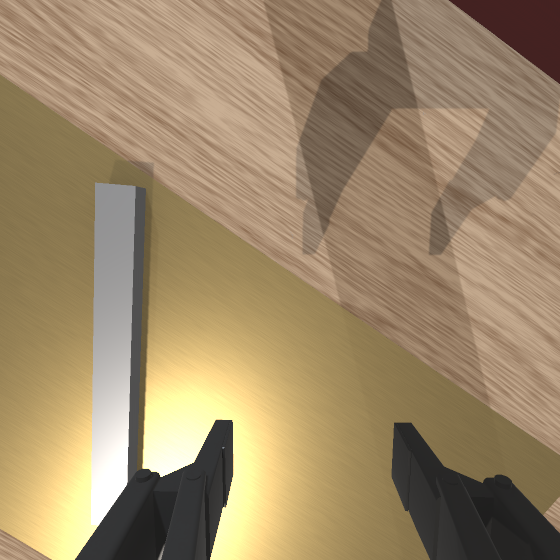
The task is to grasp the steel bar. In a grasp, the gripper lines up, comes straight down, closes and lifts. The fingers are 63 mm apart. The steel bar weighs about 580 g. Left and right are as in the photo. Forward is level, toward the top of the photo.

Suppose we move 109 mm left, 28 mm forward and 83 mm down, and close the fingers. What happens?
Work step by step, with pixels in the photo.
Open fingertips: [72, 323] and [176, 324]
Their height above the table: 8 mm
Way in: clear.
The fingers overlap it by 8 mm from their tips.
Width at the pads: 24 mm
Once gripped, the pads press on it head-on.
Weight: about 580 g
Center of mass: [117, 362], 25 mm horizontally from the middle of where it's gripped
The pads can hold that.
Answer: It's held firmly, and lifts cleanly.
